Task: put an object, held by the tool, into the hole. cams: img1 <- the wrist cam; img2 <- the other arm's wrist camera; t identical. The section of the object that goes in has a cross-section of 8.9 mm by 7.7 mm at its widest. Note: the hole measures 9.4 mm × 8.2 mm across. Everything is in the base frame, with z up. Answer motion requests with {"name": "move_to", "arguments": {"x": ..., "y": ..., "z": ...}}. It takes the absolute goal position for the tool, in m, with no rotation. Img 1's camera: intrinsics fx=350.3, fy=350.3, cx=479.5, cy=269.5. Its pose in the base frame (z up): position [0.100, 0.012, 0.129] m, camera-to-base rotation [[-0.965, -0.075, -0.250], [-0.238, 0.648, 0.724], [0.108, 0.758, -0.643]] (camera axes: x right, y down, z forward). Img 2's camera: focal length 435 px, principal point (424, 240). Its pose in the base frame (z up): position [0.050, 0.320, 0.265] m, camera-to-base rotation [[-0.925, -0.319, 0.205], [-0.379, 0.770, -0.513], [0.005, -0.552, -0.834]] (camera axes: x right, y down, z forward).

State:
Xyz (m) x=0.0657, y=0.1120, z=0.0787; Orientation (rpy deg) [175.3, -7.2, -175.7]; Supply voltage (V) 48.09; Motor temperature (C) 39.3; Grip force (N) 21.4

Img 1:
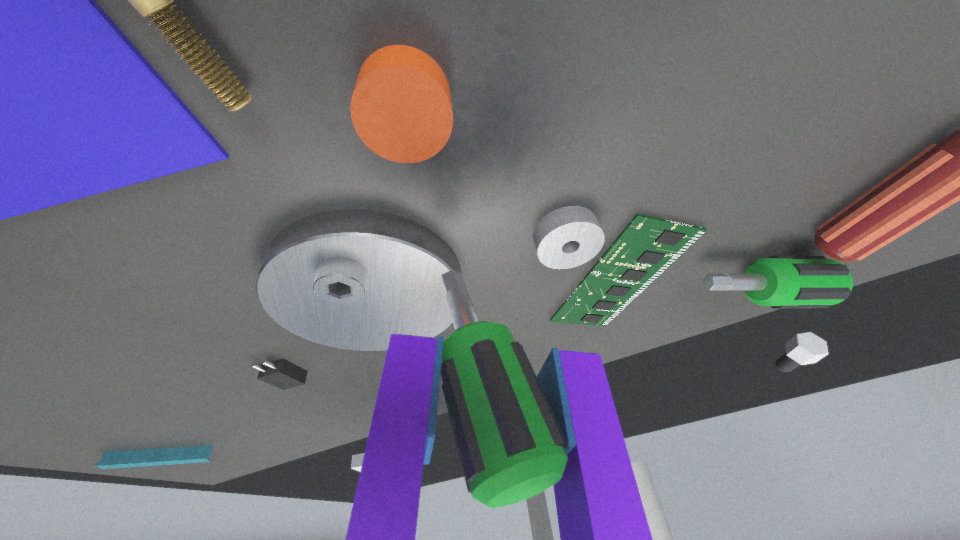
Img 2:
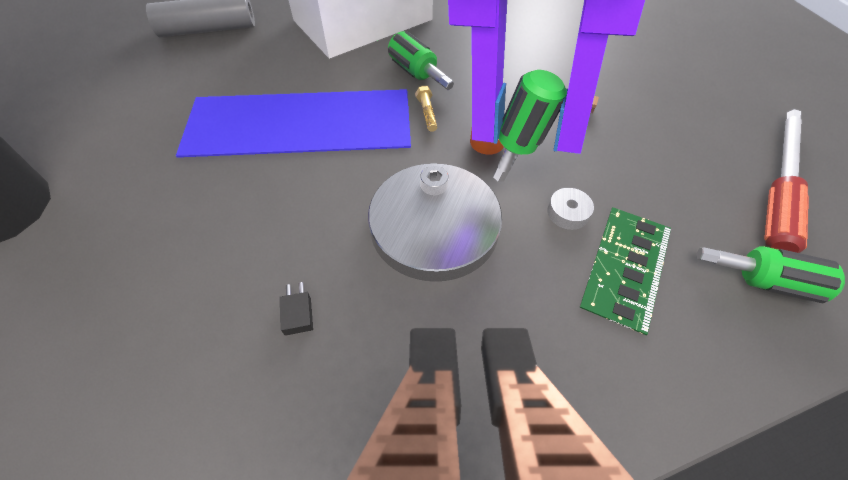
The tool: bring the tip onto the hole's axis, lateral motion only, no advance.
{"name": "move_to", "arguments": {"x": 0.1073, "y": 0.1262, "z": 0.0787}}
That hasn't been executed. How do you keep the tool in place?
{"name": "move_to", "arguments": {"x": 0.0657, "y": 0.1120, "z": 0.0787}}
